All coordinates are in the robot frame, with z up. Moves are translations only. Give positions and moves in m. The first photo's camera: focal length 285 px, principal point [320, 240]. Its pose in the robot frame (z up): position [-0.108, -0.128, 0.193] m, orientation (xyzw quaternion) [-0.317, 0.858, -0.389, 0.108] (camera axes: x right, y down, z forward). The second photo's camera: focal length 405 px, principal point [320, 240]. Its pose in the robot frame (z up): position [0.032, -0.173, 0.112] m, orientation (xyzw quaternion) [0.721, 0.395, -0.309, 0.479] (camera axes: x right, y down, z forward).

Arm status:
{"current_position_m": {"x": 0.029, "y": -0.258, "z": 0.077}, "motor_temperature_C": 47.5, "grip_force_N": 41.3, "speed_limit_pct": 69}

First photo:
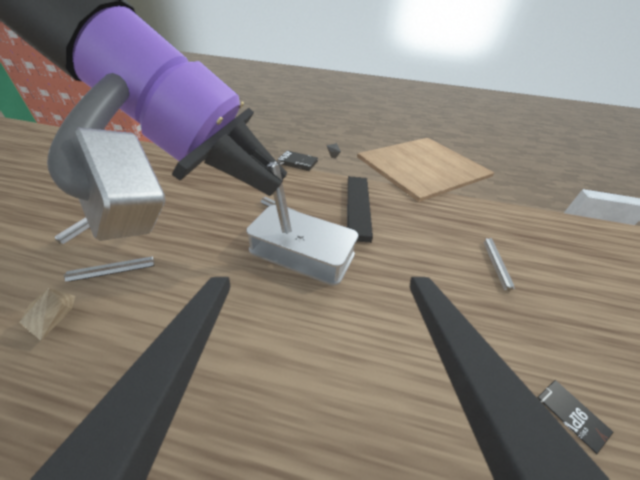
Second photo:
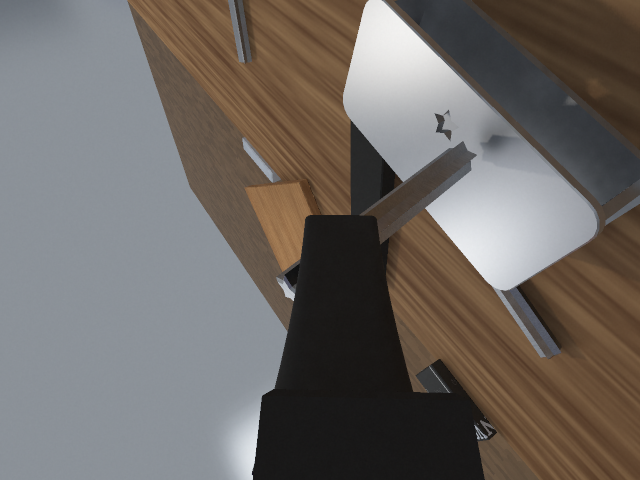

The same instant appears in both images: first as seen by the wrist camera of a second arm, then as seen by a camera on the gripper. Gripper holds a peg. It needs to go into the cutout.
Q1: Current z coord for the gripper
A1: 0.077

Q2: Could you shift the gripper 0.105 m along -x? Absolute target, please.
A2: {"x": -0.076, "y": -0.258, "z": 0.077}

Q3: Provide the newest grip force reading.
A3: 41.3 N
